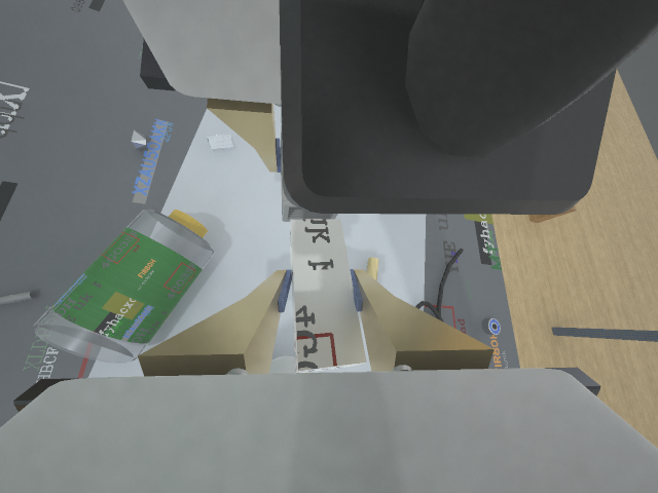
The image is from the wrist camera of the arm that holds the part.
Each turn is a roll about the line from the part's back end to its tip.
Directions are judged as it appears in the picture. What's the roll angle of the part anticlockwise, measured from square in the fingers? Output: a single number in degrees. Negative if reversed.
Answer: -8
